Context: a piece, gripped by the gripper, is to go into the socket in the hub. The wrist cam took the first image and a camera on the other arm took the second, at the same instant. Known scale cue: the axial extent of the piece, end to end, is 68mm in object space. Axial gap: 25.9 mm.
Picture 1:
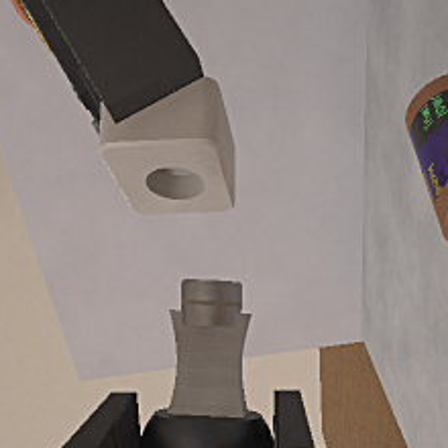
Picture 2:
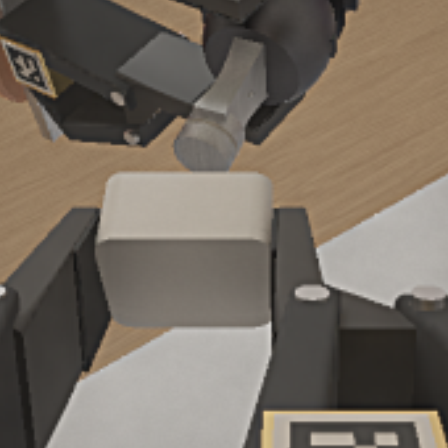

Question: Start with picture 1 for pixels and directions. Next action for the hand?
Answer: Swing the piece's rear end 21° toward the camera, pivoting on its tip. Shift the piece 9 mm left and 4 mm away from the camera. Then push it straight in.
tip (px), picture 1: [212, 281]
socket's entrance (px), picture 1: [175, 184]
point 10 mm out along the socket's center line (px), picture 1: [174, 223]
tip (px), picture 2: [200, 158]
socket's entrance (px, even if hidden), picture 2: [199, 220]
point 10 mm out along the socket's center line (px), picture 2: [203, 181]
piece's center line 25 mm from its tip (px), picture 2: [243, 81]
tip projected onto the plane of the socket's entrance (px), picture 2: [191, 251]
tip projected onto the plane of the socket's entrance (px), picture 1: [213, 176]

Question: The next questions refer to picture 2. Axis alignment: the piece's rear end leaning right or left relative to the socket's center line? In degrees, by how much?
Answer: 20° right

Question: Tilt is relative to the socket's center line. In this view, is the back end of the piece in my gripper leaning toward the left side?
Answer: No

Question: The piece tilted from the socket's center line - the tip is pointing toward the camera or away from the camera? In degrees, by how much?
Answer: 8° away
